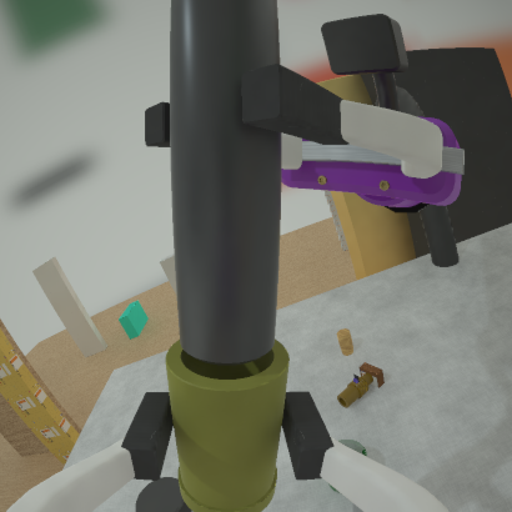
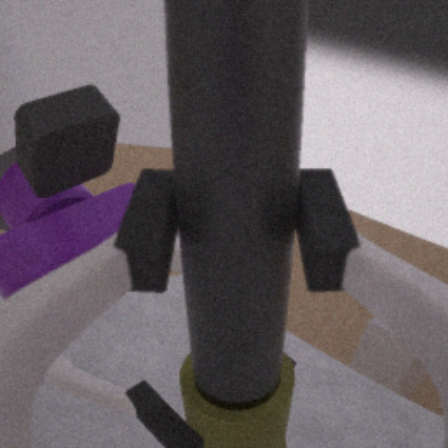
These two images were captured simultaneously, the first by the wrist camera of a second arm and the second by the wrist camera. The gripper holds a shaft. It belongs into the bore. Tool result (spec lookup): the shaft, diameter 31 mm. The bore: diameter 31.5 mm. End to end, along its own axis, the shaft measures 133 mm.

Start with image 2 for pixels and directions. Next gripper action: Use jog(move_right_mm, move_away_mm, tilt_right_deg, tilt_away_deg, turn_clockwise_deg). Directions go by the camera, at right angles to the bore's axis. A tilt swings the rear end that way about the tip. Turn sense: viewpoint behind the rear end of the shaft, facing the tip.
jog(0.0, 0.0, 0, 0, 0)
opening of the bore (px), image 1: (227, 353)
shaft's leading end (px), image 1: (227, 344)
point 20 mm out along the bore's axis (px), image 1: (227, 296)
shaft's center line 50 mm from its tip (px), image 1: (226, 186)
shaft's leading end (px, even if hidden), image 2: (237, 369)
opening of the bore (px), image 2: (237, 375)
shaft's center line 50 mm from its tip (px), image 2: (236, 270)
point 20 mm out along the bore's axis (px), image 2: (237, 342)
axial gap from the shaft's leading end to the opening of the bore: 3.5 mm
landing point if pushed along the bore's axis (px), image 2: (237, 375)
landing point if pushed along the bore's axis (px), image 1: (227, 353)
